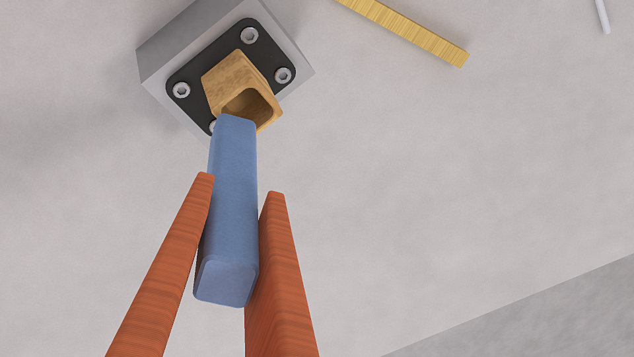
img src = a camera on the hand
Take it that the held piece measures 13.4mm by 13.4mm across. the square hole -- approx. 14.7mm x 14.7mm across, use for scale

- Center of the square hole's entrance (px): (248, 112)
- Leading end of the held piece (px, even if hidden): (233, 133)
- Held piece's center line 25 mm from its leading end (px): (231, 167)
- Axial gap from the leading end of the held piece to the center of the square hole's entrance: 4.0 mm
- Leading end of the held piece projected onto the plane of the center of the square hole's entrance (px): (231, 127)
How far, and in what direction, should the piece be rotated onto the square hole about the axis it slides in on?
35.8 degrees clockwise
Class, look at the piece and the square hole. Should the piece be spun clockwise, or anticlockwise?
clockwise
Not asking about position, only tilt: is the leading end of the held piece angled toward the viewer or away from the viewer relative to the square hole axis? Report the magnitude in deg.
Away, 8.4°
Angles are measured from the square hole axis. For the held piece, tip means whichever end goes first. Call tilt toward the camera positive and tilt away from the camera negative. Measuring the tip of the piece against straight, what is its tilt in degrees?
-8.4°
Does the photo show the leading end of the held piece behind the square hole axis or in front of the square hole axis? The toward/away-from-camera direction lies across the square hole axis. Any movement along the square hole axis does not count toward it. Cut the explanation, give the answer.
Behind
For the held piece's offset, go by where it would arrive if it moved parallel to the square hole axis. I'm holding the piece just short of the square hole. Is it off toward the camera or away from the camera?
It's off away from the camera.
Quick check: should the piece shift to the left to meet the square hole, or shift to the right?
It should shift to the right.
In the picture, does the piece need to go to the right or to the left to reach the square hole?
It needs to go to the right.
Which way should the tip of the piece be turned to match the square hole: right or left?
Left
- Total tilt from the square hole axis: 12.3°
